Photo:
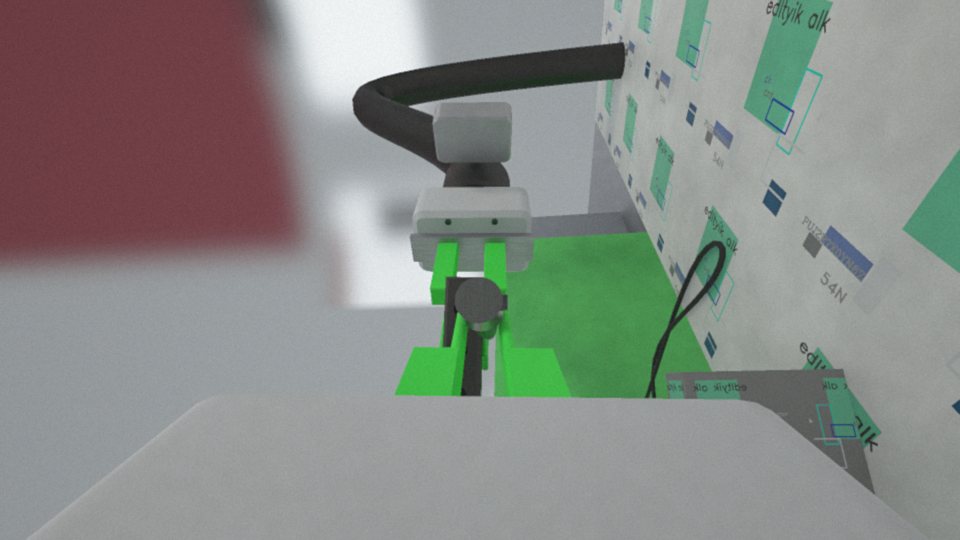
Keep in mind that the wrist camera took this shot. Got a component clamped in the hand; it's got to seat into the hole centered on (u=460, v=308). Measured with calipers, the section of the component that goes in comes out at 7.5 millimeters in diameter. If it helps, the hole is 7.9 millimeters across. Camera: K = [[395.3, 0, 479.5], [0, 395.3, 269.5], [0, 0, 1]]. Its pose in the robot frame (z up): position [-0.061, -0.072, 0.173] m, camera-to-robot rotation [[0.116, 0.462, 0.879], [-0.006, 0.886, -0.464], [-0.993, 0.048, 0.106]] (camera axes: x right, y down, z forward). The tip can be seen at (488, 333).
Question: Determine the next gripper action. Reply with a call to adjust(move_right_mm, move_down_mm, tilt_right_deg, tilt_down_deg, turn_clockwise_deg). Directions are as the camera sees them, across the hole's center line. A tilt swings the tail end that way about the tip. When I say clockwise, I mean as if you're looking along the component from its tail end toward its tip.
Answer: adjust(-14.4, -13.4, 2, 0, 0)

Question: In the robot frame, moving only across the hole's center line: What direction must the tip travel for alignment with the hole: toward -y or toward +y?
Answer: -y

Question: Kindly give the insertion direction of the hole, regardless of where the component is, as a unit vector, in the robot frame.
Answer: [0.99, -0.15, 0.08]

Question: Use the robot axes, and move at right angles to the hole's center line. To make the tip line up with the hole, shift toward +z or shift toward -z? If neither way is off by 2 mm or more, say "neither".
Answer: +z

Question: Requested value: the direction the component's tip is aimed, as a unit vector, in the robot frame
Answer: [0.99, -0.15, 0.04]

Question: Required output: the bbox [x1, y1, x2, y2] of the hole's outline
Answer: [453, 301, 468, 315]

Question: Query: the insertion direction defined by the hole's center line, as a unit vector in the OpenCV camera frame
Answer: [0.03, 0.33, 0.94]

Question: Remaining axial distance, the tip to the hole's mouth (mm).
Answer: Hard to tell from nearly end-on: probably 0 to 11 mm. A side view would help.
